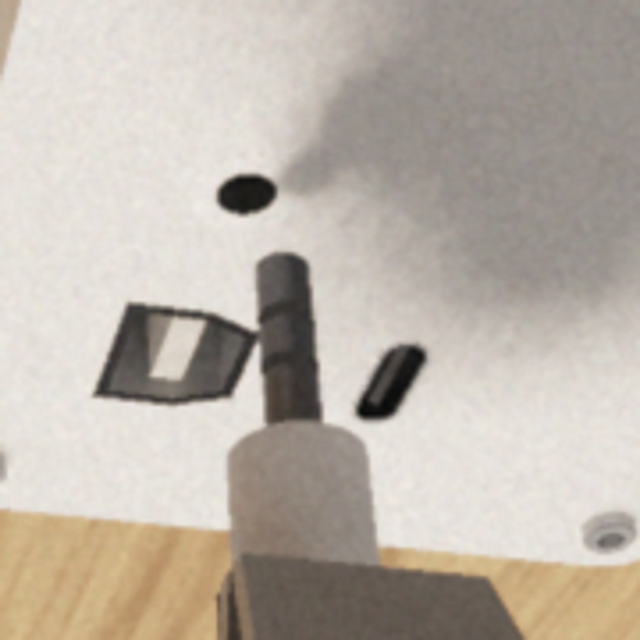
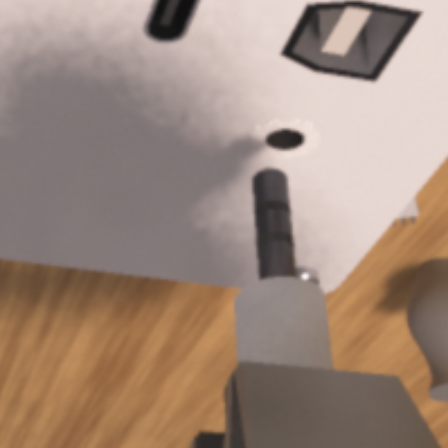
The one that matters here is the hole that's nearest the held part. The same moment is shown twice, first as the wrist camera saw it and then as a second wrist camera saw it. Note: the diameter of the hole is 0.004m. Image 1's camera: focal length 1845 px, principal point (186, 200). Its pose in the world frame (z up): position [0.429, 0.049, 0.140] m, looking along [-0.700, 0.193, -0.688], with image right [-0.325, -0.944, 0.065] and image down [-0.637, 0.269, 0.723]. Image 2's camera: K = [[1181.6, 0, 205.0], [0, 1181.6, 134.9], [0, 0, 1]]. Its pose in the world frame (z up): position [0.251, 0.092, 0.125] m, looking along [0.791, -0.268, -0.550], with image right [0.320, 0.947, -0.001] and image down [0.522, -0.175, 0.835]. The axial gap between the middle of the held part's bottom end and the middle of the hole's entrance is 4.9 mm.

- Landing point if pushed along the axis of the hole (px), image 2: (268, 133)
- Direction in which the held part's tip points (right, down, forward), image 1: [-0.03, -0.78, 0.62]
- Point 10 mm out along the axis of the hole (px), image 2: (289, 227)
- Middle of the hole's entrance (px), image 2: (285, 139)
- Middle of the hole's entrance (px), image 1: (246, 193)
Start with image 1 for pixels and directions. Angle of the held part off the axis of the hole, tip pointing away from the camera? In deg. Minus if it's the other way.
-5
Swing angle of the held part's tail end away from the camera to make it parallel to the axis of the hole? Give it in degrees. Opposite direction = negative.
-5
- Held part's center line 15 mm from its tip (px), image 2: (280, 310)
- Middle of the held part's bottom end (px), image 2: (269, 175)
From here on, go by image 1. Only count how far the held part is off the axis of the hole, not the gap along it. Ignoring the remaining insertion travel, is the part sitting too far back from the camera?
Yes.
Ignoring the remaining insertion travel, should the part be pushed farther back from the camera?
No.
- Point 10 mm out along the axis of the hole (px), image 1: (261, 315)
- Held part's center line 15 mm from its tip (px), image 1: (298, 473)
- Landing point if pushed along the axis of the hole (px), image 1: (273, 204)
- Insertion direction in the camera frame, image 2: [0.00, -0.84, 0.55]
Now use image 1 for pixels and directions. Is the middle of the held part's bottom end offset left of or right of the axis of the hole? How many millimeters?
Right, 2 mm
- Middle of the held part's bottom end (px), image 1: (281, 261)
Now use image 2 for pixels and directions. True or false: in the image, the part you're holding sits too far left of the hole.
True
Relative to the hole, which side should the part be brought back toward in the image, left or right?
Right
